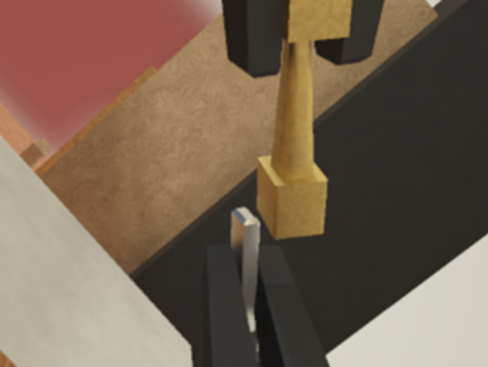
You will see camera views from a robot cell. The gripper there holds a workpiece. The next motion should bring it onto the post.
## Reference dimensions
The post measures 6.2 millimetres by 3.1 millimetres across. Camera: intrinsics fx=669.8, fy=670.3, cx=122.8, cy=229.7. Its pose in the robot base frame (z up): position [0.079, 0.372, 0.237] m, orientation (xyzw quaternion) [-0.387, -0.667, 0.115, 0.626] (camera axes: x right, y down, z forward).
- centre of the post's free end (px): (245, 213)
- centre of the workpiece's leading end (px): (288, 220)
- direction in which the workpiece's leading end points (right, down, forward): [0.08, 0.86, 0.50]
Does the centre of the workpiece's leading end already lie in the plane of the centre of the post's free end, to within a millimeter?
yes
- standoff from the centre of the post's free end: 0.6 mm
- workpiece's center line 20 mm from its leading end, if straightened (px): (296, 108)
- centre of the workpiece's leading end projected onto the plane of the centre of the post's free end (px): (288, 223)
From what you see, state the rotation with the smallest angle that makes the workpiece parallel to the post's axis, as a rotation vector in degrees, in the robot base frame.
[-2, -2, -3]
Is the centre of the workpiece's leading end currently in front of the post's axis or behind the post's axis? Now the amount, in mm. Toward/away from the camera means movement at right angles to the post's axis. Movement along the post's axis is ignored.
3.6 mm in front
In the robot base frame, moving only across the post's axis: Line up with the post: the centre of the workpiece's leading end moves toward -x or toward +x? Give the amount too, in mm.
5.6 mm -x
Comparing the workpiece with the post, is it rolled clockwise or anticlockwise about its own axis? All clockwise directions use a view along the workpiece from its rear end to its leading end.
clockwise
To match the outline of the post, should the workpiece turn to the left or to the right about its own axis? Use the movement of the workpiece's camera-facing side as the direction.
right
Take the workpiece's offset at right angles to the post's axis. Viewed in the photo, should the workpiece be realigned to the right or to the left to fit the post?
Left
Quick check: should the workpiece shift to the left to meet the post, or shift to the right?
It should shift to the left.
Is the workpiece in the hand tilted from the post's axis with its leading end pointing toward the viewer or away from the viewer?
away
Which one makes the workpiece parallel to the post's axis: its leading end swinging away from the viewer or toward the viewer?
toward
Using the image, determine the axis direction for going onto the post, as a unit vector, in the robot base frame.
[-0.07, 0.78, -0.62]
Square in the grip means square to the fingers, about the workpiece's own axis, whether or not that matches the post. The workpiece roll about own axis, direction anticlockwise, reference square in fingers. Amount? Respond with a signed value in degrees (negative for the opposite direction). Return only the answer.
-8.4
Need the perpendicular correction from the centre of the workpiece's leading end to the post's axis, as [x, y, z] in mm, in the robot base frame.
[-5.6, -4.1, -4.6]
